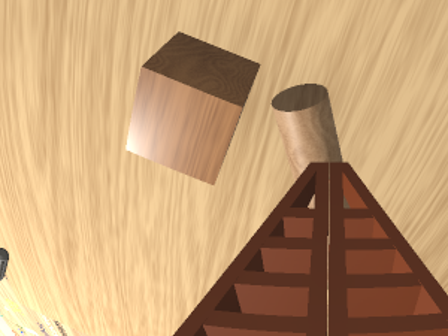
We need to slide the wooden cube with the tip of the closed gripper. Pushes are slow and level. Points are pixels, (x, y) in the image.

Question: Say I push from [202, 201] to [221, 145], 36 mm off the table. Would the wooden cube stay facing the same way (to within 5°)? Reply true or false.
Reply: false
